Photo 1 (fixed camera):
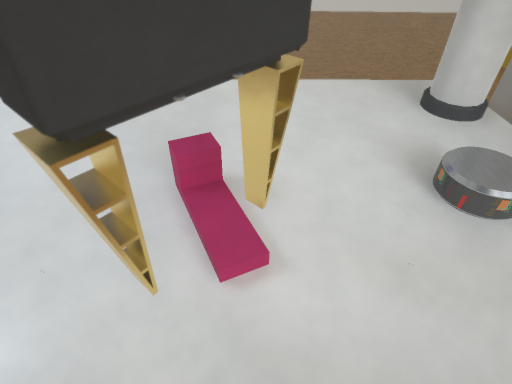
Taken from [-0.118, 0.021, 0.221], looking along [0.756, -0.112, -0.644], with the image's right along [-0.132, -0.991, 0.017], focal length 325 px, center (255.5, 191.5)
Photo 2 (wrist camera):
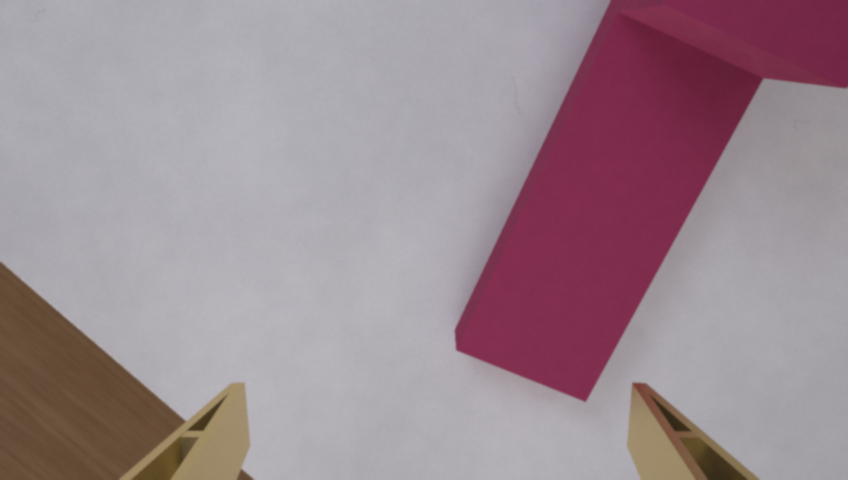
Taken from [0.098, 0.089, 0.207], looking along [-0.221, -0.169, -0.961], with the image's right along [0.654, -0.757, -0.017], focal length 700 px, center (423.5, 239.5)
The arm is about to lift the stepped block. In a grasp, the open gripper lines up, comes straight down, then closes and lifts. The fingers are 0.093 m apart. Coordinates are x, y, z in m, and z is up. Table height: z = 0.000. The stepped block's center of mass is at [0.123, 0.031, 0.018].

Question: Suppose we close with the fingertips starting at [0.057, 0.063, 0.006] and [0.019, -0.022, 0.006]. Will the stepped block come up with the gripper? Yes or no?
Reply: No
